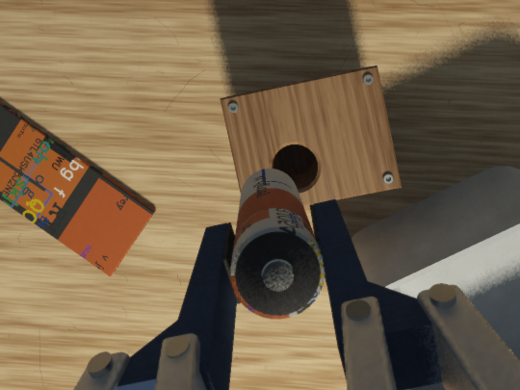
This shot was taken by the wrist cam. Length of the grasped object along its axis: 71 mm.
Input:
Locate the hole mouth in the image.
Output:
(294, 167)

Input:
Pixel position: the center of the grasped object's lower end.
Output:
(269, 196)

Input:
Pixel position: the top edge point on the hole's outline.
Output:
(295, 144)

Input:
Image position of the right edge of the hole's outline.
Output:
(318, 167)

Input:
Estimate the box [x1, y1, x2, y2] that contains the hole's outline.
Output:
[272, 144, 318, 190]

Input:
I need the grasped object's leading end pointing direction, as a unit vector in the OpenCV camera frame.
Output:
[-0.04, -0.05, 1.00]

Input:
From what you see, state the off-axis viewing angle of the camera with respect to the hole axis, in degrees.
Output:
10.7°

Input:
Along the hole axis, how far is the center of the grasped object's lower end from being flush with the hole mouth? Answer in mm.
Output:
Unclear when looking along the axis: about 29 to 52 mm. A side view would settle it.

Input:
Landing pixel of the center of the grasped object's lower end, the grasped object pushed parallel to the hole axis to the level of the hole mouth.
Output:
(276, 170)

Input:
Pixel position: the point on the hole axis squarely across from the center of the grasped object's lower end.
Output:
(293, 192)

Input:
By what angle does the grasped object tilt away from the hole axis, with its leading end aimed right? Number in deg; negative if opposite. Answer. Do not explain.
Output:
-5.2

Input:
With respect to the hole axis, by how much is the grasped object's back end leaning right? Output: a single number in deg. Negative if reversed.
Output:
+5.2

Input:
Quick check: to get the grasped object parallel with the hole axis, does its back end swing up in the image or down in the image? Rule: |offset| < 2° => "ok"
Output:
ok
